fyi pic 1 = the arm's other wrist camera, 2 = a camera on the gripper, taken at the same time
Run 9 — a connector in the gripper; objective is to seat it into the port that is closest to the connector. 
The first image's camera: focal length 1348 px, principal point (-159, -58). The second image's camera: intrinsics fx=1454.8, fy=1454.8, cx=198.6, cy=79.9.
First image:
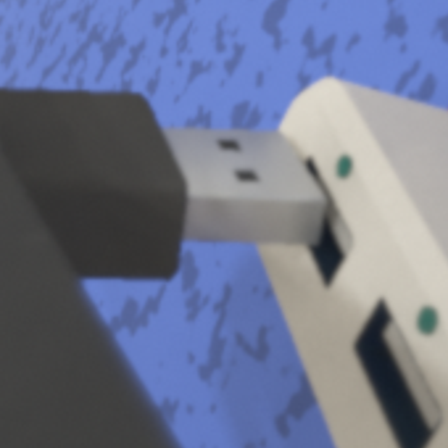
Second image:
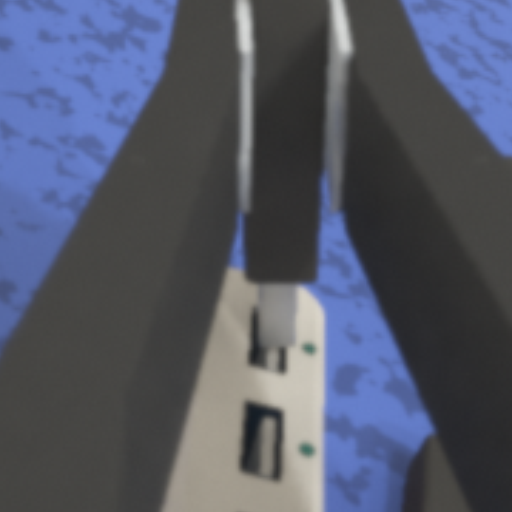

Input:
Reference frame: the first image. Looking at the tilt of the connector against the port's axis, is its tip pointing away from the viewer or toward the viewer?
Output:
Toward
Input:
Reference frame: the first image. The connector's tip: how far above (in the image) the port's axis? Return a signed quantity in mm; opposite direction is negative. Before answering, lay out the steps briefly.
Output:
Tip at (300, 185), port at (318, 219)
Gap along the axis ≈ 0.7 mm
Pushed straight in, it lands at (308, 188)
Its miss has a component of 27.7 px toward the top of the picture
Scale that way ≈ 11.95 px/mm
Offset = 27.7 / 11.95 = 2.3 mm
Answer: +2.3
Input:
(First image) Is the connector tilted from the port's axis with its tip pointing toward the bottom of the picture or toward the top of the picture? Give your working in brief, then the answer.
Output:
Tip at (300, 185)
20 mm back along its center line: (66, 178)
If it were straight, that would be at (79, 124)
The difference has a component of 56.1 px toward the bottom of the picture
At about 11.89 px/mm, that's 56.1 / 11.89 = 4.7 mm
Its tail end leans asin(4.7 / 20) = 14° that way, so its tip points toward the top of the picture
Answer: Up
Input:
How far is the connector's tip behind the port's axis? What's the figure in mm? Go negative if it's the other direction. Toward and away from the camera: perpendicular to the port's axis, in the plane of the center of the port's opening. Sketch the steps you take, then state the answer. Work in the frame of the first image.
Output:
The first image: tip at (300, 185), port at (318, 219)
The second image: tip at (275, 318), port at (268, 339)
Let g be the gap along the axis, d the offset away from the first image's camera, and s the offset downward in the first image
s ≈ -2.3 mm
In the first image it looks 2.0 mm out along the axis: 0.9 g + 0.44 d = 2.0
In the second image it looks -0.1 mm across the axis (right is positive): -0.63 d - 0.78 s = -0.1
Solving: g = 0.8 mm, d = 3.0 mm
Answer: +3.0
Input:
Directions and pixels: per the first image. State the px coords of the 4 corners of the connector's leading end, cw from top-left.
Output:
(282, 129), (328, 198), (320, 247), (275, 174)
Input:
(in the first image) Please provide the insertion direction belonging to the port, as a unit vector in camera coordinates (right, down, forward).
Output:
[0.96, 0.27, 0.08]
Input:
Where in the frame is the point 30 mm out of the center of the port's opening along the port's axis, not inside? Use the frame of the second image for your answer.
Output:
(338, 147)
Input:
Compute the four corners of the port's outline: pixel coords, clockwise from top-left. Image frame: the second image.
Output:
(251, 304), (289, 314), (286, 376), (246, 365)
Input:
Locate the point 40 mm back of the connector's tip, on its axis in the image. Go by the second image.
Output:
(284, 49)
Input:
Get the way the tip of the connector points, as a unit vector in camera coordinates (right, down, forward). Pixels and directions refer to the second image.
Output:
[0.00, 0.87, 0.50]
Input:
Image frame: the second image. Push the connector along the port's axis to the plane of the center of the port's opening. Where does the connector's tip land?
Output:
(273, 322)
